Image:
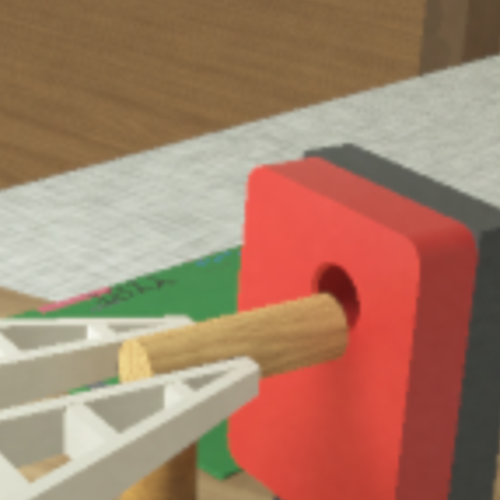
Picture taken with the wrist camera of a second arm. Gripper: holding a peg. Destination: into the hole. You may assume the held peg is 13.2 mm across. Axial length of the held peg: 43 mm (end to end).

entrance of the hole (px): (334, 299)
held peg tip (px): (328, 326)
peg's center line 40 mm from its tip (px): (151, 370)
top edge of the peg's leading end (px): (320, 294)
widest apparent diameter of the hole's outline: 68 px
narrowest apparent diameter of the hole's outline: 41 px
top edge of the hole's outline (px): (326, 267)
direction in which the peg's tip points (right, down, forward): [0.81, -0.11, 0.57]
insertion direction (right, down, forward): [0.78, -0.10, 0.62]
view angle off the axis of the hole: 53°
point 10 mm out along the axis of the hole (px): (295, 309)
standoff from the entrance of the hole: 1.9 mm
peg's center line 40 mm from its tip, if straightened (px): (157, 370)
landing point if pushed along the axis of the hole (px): (335, 324)
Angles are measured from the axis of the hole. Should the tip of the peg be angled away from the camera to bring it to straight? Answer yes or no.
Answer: yes
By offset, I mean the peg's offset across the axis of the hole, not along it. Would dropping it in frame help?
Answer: No
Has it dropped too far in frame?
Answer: Yes
